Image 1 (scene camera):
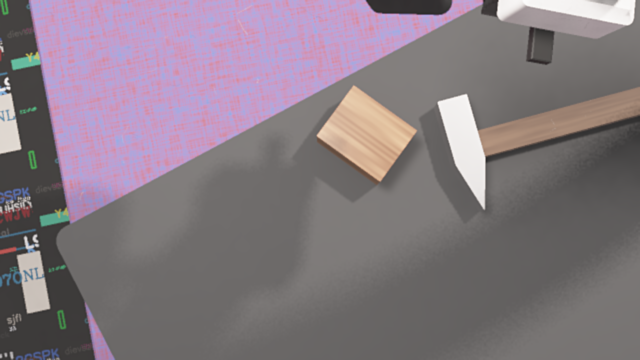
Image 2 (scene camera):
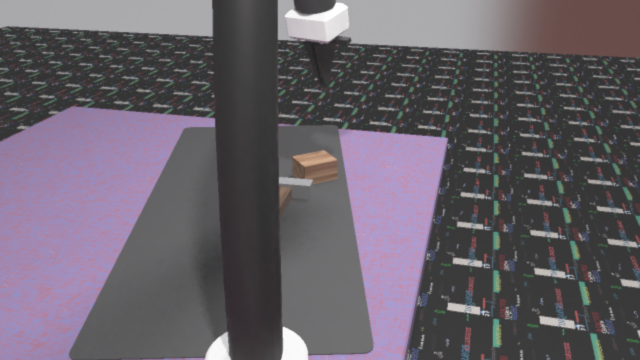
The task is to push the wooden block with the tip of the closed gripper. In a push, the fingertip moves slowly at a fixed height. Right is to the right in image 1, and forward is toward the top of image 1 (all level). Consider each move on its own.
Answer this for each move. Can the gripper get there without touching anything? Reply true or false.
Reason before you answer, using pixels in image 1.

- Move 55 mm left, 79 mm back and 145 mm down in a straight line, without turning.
Path of the gripper's tip: (492, 7) to (371, 181)
Height above the table: 166 mm to 21 mm
After 162 mm, a finger hits the wooden block at (385, 170).
Answer: false

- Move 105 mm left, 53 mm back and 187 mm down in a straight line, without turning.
Path of the gripper's tip: (492, 7) to (302, 152)
Height above the table: 166 mm to -21 mm
After 160 mm, a finger hits the wooden block at (350, 120).
Answer: false
